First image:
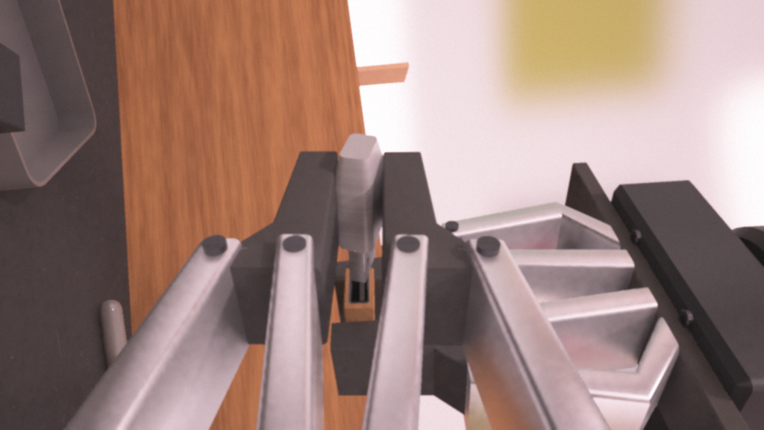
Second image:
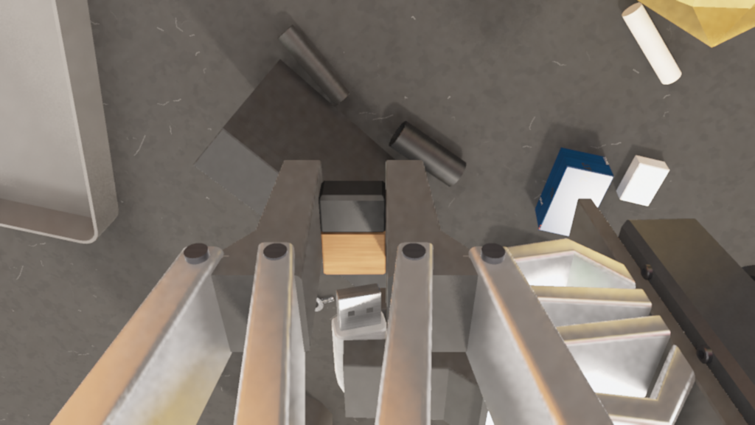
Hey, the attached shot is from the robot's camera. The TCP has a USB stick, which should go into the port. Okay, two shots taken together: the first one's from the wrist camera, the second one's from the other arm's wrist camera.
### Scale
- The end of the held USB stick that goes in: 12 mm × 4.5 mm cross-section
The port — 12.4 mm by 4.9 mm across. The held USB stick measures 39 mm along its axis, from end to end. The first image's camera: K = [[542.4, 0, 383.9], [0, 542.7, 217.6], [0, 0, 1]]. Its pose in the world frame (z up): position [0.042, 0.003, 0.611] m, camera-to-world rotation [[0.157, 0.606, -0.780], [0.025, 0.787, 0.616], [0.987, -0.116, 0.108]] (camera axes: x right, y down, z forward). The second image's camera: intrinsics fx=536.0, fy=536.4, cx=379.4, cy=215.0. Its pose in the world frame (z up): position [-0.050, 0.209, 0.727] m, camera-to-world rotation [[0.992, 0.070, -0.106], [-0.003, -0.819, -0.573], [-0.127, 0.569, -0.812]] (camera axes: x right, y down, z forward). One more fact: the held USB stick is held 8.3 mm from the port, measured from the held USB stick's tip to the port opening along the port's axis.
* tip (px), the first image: (363, 267)
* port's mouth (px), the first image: (359, 286)
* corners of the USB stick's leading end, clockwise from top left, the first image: (360, 252), (375, 254), (365, 283), (349, 280)
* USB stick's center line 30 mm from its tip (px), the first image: (359, 178)
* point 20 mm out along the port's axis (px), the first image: (356, 233)
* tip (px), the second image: (358, 291)
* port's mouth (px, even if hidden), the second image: (355, 264)
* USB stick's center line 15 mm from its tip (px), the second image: (359, 329)
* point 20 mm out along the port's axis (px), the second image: (356, 318)
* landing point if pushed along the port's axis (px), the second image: (357, 267)
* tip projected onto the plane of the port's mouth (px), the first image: (363, 288)
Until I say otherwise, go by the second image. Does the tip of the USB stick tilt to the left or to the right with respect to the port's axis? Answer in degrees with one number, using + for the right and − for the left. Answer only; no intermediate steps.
0
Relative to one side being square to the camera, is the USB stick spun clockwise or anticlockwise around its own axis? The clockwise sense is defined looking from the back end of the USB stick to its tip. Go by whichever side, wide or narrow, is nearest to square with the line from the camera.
clockwise
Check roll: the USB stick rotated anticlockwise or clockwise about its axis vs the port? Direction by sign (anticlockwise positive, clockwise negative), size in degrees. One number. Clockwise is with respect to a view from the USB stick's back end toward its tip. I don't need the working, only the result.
-14
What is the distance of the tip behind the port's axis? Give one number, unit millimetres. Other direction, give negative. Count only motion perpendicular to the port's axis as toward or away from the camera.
-1.4
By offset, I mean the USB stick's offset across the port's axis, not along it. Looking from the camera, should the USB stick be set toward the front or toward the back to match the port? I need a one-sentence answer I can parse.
It should be set toward the back.
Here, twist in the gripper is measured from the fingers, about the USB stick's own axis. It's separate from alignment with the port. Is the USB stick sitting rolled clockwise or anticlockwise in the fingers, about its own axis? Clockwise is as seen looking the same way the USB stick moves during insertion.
clockwise
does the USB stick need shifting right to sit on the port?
no
